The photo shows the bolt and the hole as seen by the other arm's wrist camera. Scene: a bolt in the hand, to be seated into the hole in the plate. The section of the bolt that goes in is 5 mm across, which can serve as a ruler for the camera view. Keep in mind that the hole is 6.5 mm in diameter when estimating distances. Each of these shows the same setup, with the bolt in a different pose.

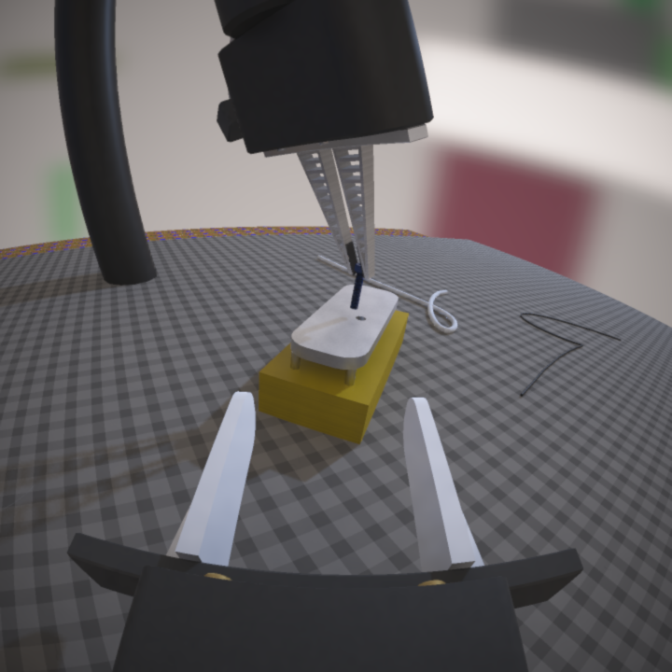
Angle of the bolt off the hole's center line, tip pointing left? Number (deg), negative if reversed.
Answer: 1.8
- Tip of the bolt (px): (353, 308)
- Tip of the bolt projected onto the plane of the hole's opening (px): (352, 315)
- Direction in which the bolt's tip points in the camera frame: [-0.15, 0.88, 0.45]

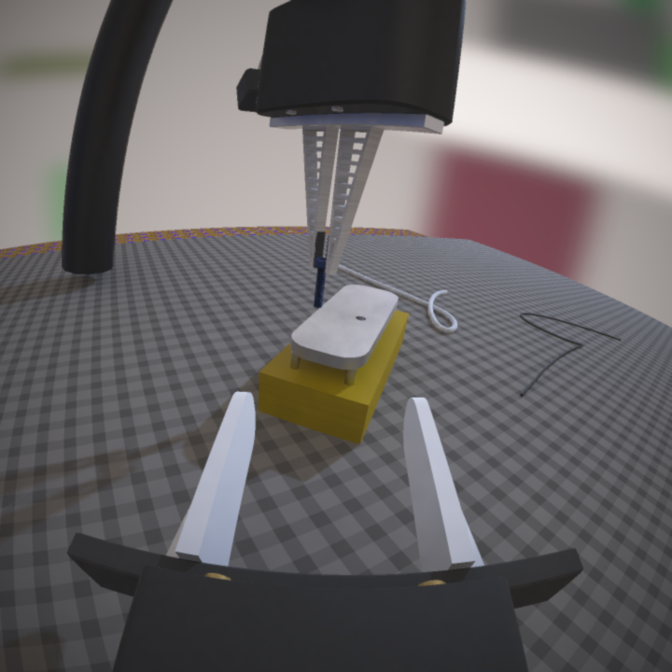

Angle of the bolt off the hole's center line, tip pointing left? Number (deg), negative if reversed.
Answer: -0.3
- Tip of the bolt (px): (317, 306)
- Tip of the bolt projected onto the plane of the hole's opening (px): (315, 322)
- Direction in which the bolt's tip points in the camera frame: [-0.11, 0.88, 0.46]

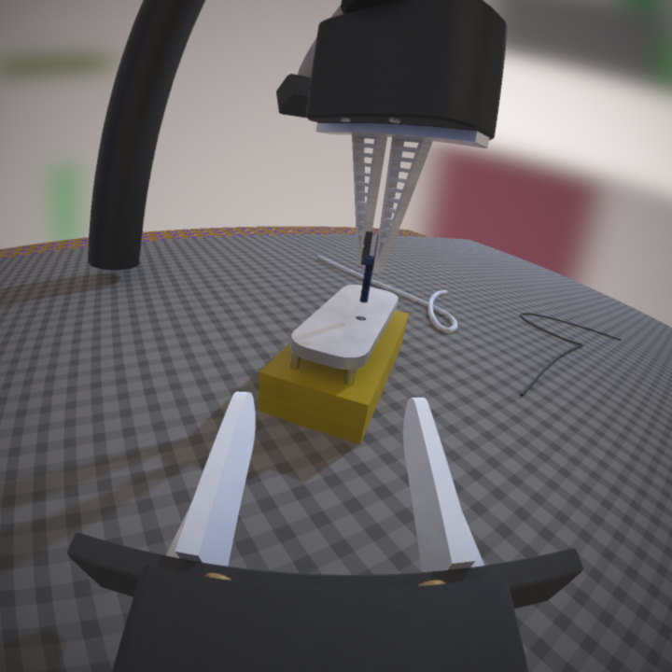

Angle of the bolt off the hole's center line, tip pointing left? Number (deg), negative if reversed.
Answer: 0.0
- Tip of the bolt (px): (363, 301)
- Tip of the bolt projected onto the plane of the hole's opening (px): (360, 318)
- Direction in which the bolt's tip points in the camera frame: [-0.12, 0.90, 0.43]

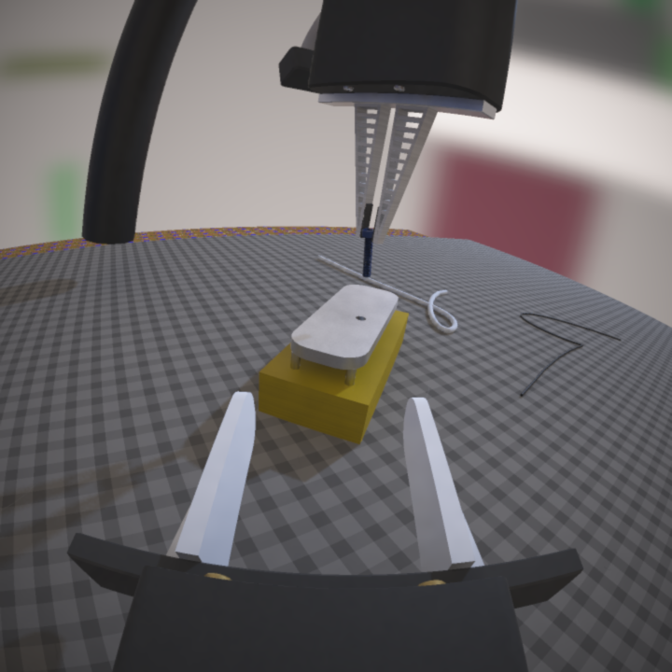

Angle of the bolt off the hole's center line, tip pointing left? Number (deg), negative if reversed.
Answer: -5.2
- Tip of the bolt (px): (366, 276)
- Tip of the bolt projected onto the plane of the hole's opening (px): (359, 319)
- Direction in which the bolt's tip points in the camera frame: [-0.02, 0.87, 0.49]

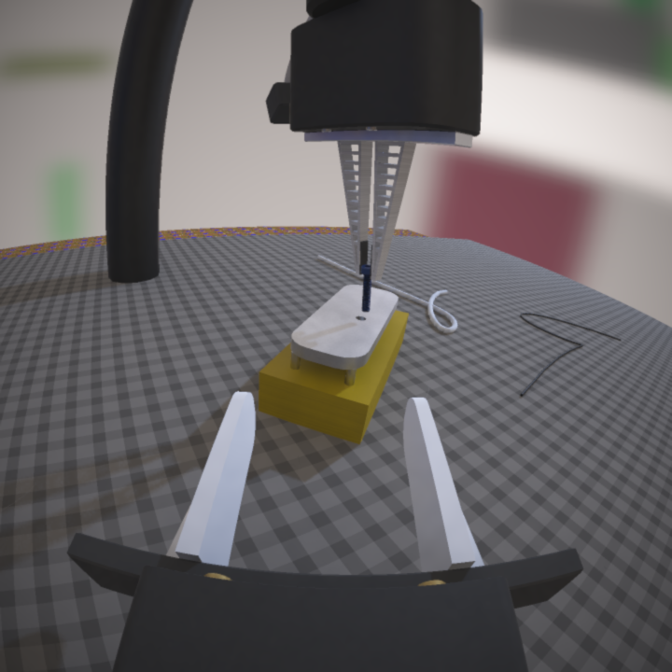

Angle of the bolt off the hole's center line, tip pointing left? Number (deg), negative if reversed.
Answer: -5.9
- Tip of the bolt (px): (365, 310)
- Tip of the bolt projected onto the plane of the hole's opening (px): (364, 320)
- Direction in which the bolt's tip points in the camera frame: [-0.01, 0.88, 0.47]

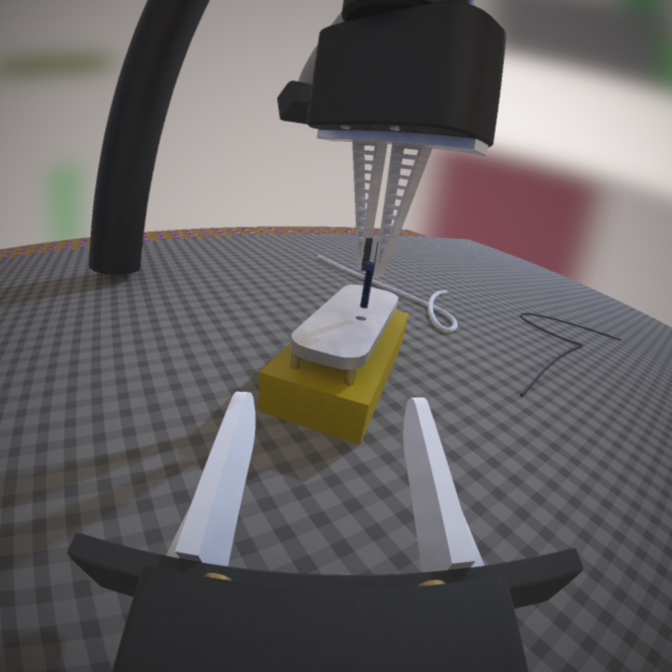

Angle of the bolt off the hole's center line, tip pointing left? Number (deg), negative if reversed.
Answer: 0.0
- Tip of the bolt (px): (363, 307)
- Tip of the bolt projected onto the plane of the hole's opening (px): (361, 317)
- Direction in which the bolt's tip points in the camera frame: [-0.12, 0.90, 0.42]

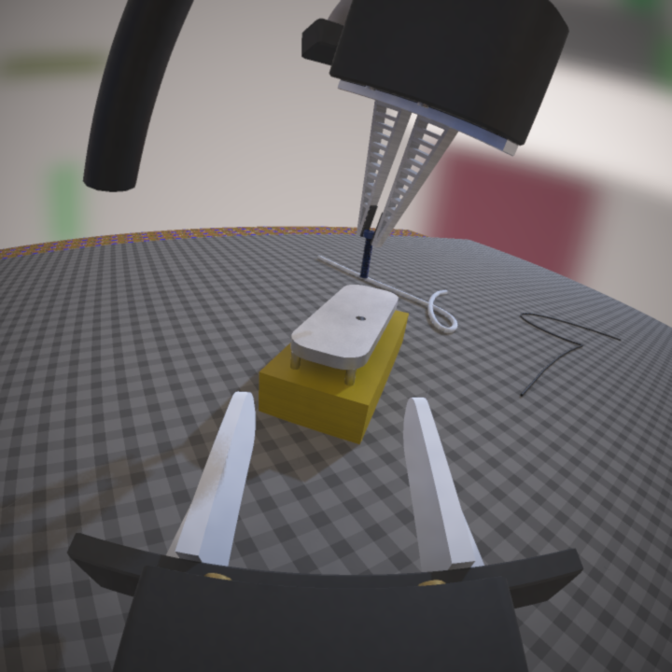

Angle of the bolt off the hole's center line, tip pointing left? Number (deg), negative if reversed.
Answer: 0.0
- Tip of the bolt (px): (363, 277)
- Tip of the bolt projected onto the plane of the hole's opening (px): (357, 317)
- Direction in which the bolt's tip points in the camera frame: [-0.12, 0.89, 0.43]

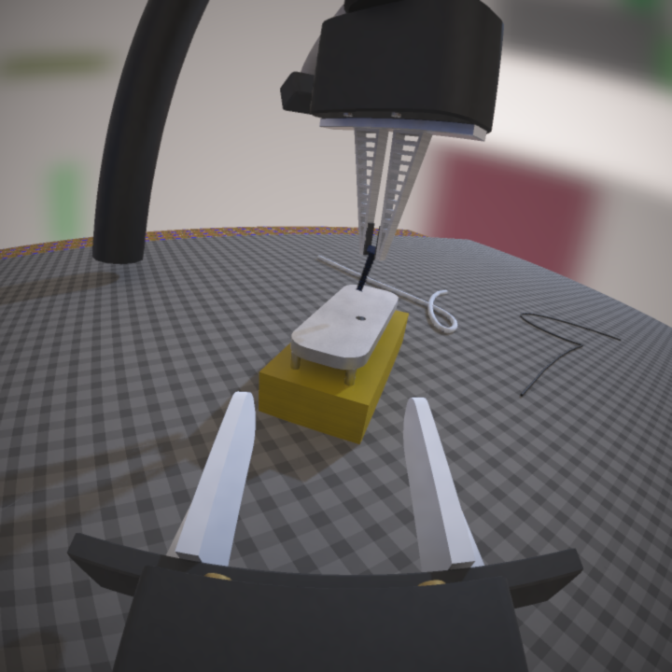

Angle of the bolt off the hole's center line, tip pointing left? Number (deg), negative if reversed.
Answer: 11.5
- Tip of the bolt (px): (358, 290)
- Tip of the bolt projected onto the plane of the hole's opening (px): (354, 316)
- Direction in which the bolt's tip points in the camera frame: [-0.35, 0.93, 0.12]
